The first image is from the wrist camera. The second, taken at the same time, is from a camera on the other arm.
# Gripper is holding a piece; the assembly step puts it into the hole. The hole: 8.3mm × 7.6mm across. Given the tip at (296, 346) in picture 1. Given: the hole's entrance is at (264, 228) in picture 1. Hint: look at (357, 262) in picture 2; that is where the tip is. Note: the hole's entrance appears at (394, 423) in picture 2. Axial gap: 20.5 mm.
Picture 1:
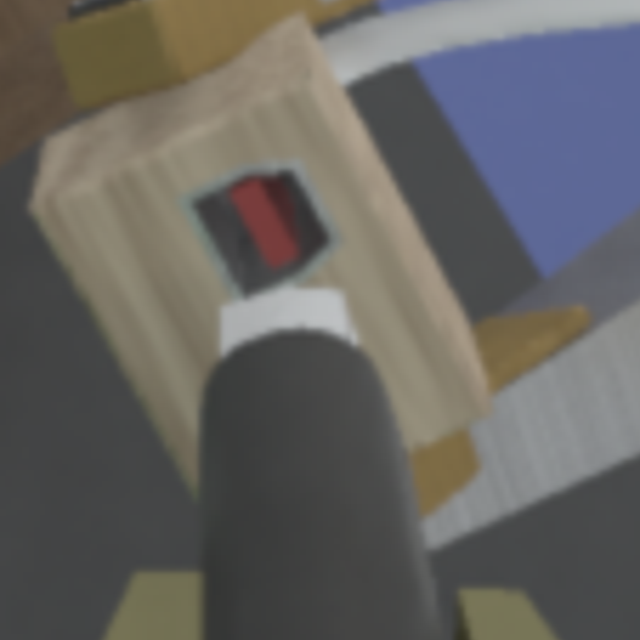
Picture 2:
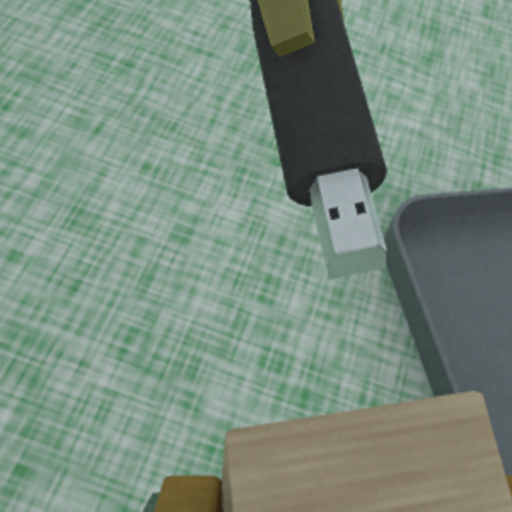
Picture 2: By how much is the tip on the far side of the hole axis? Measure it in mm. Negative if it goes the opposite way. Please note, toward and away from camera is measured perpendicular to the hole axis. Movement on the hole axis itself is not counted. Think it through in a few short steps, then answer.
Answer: Picture 2: tip at (357, 262), hole at (394, 423)
Picture 1: tip at (296, 346), hole at (264, 228)
Let g be the gap along the axis, d the offset away from picture 2's camera, and s the offset to the right in picture 2
s ≈ -0.2 mm
In picture 2 it looks 20.1 mm out along the axis: 0.96 g - 0.27 d = 20.1
In picture 1 it looks 1.4 mm across the axis (right is positive): -0.99 d - 0.16 s = 1.4
Solving: g = 20.5 mm, d = -1.4 mm
Answer: -1.4
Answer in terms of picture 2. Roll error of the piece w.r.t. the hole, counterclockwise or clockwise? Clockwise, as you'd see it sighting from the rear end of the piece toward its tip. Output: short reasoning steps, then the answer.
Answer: Across its tip, its midline runs from (327, 268) to (387, 255)
Matched to the hole, that would run from (327, 266) to (386, 258)
So it's rolled about 9° clockwise
Answer: Clockwise
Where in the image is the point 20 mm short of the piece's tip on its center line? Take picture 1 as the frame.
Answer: (312, 513)
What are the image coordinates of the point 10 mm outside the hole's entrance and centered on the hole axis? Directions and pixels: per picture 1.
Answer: (269, 282)
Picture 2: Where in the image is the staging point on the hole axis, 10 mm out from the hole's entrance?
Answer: (377, 342)
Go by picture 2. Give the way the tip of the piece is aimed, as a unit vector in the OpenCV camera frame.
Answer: [0.22, 0.77, -0.60]
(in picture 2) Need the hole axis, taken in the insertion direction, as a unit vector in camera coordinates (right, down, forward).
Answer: [0.19, 0.78, -0.59]
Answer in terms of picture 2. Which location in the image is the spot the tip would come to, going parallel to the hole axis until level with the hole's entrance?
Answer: (392, 420)
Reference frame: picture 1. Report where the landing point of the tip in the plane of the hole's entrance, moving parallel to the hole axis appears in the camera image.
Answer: (284, 227)
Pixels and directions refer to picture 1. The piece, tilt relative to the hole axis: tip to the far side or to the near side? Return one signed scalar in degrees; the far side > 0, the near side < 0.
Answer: -2
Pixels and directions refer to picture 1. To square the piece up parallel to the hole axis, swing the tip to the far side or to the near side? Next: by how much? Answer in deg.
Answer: 2° to the far side
